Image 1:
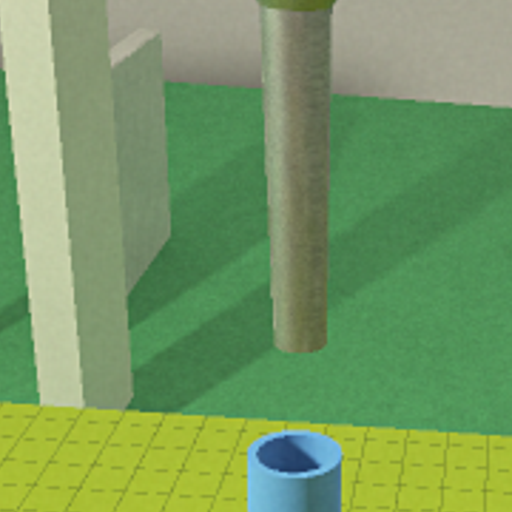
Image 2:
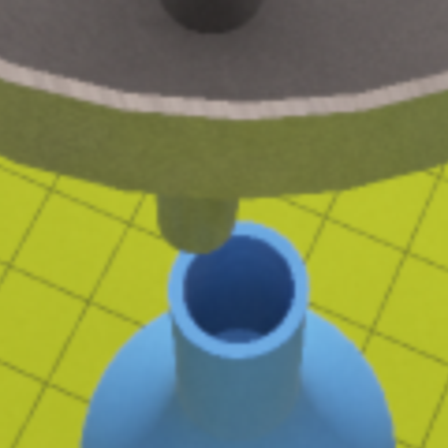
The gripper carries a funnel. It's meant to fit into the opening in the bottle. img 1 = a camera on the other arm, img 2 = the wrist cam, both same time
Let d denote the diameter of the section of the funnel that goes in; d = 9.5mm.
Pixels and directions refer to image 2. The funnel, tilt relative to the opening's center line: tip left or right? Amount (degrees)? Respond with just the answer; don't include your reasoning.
2.4 degrees left
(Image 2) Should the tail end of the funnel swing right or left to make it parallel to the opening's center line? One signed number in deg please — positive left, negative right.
2.4
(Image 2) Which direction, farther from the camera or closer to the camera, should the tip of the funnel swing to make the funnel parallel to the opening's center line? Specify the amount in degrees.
0.0 degrees
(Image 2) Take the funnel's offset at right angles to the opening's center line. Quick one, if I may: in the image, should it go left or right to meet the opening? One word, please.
right
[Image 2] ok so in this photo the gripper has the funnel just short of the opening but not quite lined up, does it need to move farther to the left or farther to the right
farther to the right
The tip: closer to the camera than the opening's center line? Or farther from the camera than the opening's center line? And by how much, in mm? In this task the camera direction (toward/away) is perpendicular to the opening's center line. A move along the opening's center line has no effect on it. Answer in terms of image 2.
0.3 mm farther
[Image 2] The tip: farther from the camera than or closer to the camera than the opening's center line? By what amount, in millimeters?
0.3 mm farther
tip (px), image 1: (300, 343)
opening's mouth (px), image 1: (294, 453)
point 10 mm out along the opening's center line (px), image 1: (294, 397)
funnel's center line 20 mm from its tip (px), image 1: (298, 212)
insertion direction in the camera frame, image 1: [-0.08, 0.89, 0.44]
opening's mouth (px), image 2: (238, 288)
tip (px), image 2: (196, 216)
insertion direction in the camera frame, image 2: [-0.04, 0.49, 0.87]
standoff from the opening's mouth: 21.2 mm
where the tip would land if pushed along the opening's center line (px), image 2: (200, 286)
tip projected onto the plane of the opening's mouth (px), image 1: (300, 466)
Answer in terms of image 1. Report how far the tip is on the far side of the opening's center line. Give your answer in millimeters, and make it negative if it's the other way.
-3.9
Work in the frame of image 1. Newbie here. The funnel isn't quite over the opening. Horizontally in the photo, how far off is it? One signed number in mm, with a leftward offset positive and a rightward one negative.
-0.9 mm
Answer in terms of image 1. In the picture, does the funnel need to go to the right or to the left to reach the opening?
It needs to go to the left.
